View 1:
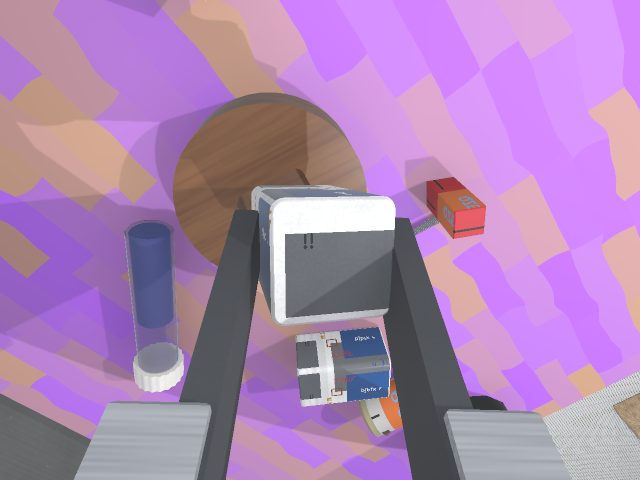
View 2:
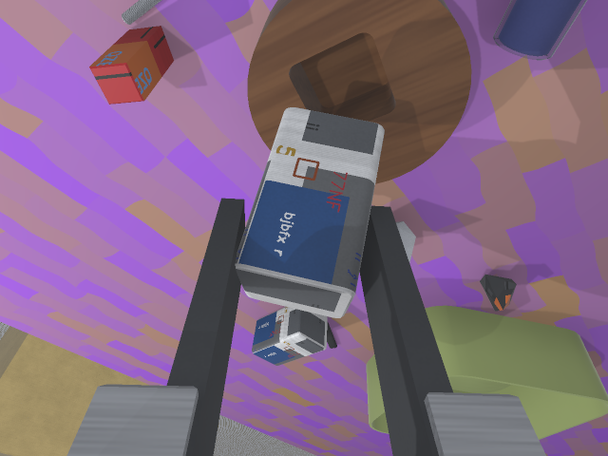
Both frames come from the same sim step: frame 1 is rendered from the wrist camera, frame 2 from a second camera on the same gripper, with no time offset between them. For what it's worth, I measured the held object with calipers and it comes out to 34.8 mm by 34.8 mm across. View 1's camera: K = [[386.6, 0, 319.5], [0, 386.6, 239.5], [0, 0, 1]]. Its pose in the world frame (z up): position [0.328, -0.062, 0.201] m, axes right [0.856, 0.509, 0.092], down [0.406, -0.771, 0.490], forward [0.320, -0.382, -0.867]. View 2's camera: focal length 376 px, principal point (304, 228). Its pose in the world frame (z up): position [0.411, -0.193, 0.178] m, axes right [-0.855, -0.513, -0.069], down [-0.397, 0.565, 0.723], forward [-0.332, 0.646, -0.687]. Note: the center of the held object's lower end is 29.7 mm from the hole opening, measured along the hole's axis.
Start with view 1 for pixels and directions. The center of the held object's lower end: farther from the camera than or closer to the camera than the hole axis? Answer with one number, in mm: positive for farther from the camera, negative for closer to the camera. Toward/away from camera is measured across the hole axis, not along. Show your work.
View 1: tip at (294, 227), hole at (284, 212)
View 2: tip at (330, 145), hole at (343, 90)
Let g be the gap along the axis, d the offset away from view 1's camera, and s the offset to the right in view 1
s ≈ 4.2 mm
In view 1 it looks 6.1 mm out along the axis: 0.43 g + 0.9 d - 0.02 s = 6.1
In view 2 it looks 19.3 mm out along the axis: 0.44 g - 0.89 d - 0.07 s = 19.3
Solving: g = 29.7 mm, d = -7.3 mm
Answer: -7.3
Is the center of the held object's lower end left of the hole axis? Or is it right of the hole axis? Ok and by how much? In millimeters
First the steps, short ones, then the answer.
Tip at (294, 227), hole at (284, 212)
Gap along the axis ≈ 29.7 mm
Pushed straight in, it lands at (292, 198)
Its miss has a component of 8.8 px right
Scale that way ≈ 2.08 px/mm
Offset = 8.8 / 2.08 = 4.2 mm
Answer: 4.2 mm right
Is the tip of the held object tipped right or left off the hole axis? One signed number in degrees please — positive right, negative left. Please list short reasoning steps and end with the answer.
Tip at (294, 227)
50 mm back along its center line: (326, 254)
If it were straight, that would be at (300, 304)
The difference has a component of 27.9 px right
At about 3.38 px/mm, that's 27.9 / 3.38 = 8.3 mm
Its rear end leans asin(8.3 / 50) = 10° that way, so its tip points left
Answer: -10
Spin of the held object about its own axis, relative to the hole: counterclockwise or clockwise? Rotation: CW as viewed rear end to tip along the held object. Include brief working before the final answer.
Across its tip, its midline runs from (294, 187) to (294, 266)
Matched to the hole, that would run from (273, 193) to (314, 259)
So it's rolled about 30° clockwise
Answer: clockwise
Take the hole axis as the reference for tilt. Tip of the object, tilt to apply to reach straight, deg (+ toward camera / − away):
18°
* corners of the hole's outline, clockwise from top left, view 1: (232, 200), (299, 165), (332, 225), (271, 255)
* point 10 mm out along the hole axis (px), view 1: (284, 222)
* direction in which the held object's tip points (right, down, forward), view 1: [-0.25, -0.19, 0.95]
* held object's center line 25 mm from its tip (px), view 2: (316, 203)
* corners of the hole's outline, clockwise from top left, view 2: (285, 69), (370, 28), (398, 109), (322, 139)
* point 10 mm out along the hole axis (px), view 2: (343, 102)
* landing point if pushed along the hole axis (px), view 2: (332, 105)
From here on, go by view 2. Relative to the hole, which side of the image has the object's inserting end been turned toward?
Right
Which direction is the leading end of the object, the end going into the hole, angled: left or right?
right
